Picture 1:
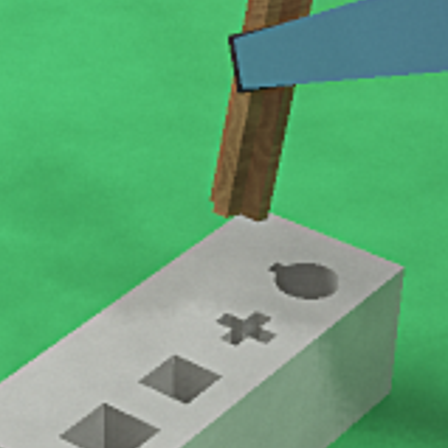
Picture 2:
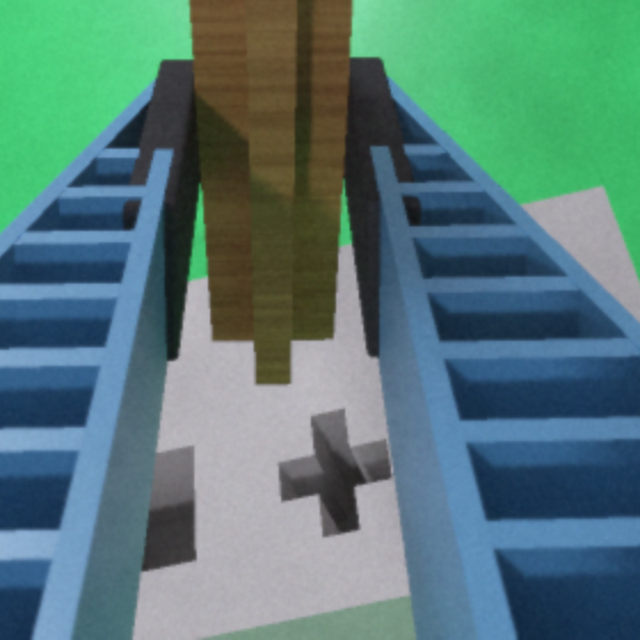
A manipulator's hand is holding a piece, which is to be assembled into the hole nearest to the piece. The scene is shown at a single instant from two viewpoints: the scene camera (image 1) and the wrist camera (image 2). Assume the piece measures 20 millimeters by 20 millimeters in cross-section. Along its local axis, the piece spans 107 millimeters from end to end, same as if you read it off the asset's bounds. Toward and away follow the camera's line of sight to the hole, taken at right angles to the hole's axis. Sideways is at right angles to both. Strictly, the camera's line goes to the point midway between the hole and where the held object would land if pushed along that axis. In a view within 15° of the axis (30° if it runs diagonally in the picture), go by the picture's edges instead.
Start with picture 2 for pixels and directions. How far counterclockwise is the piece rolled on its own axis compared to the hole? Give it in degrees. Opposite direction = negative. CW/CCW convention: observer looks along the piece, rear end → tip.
-4

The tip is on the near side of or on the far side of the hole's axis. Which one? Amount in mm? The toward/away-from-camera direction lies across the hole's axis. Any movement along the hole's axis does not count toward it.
far side, 5.1 mm

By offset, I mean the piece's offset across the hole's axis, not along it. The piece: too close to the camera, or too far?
Too far

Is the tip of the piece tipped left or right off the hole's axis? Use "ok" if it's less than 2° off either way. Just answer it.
left

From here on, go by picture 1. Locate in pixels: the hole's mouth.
(246, 328)

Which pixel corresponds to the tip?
(238, 210)

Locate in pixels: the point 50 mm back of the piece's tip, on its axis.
(267, 61)

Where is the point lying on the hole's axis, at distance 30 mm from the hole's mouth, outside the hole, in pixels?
(250, 253)

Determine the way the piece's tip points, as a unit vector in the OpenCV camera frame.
[-0.16, 0.87, 0.46]

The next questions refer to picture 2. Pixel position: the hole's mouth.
(334, 470)

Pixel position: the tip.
(272, 323)

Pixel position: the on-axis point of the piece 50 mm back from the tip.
(272, 131)

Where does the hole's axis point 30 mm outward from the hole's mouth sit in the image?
(295, 397)

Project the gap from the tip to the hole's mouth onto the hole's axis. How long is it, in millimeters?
44.5 mm

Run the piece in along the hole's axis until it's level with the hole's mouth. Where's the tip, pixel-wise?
(331, 438)

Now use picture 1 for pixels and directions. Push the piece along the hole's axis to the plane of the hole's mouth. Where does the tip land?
(232, 322)

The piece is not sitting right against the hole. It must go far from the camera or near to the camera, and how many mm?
Near to the camera, by 3.2 mm.

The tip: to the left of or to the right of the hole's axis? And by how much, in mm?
left, 4.5 mm
